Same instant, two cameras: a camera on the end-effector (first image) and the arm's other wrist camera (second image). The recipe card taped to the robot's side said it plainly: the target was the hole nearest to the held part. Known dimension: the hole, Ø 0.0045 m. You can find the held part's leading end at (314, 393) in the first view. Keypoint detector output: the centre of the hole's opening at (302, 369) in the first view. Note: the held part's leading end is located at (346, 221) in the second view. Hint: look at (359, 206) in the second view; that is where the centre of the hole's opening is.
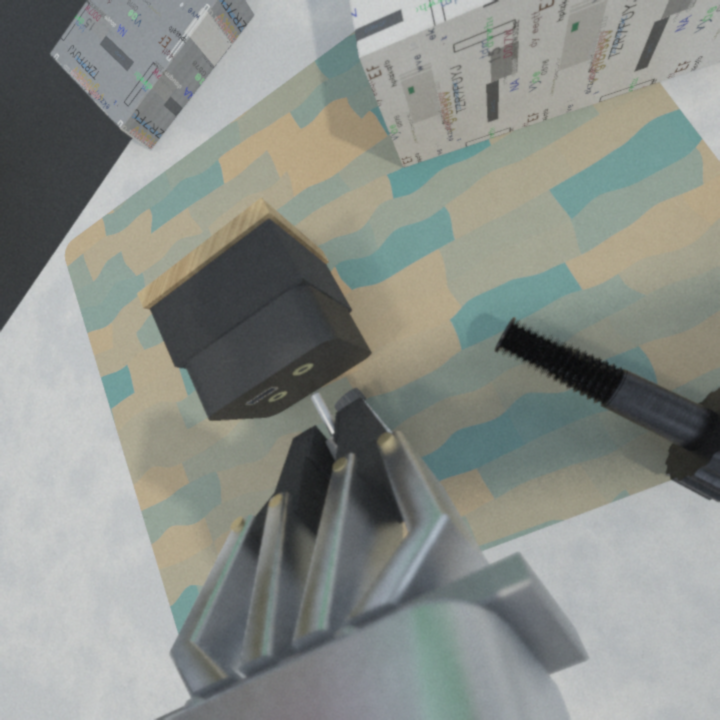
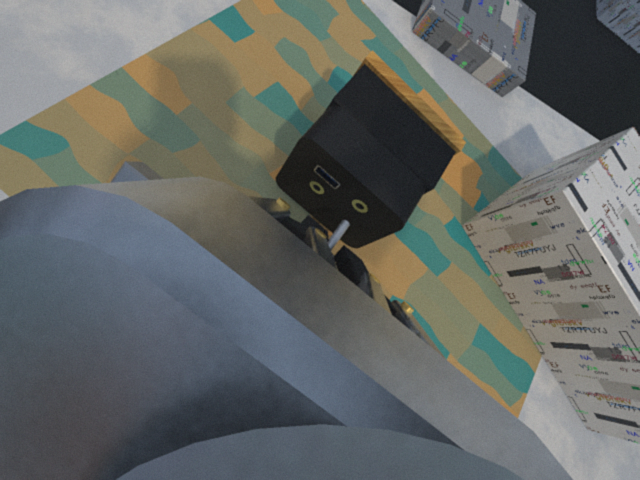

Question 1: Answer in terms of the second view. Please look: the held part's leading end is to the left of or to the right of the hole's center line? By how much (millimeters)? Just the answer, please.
0.8 mm left
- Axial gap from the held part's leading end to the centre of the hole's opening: 10.5 mm
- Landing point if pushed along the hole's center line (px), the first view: (302, 370)
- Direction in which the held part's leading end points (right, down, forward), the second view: [0.55, -0.75, 0.38]
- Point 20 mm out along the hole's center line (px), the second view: (337, 237)

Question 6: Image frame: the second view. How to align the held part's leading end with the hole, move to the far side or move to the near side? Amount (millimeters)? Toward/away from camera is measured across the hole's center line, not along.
0.7 mm to the near side

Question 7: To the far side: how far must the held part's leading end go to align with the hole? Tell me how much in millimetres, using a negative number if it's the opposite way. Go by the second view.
-0.7
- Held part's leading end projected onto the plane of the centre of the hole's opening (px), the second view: (357, 205)

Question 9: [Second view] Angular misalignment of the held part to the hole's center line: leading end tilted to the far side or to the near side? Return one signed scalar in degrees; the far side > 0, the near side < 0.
-2

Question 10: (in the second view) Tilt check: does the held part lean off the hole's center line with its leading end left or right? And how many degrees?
0°
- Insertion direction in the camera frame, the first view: [-0.47, -0.85, 0.24]
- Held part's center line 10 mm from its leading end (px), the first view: (326, 416)
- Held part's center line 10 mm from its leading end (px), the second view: (334, 238)

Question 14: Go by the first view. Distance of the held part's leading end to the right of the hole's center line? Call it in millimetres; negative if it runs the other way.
-0.3
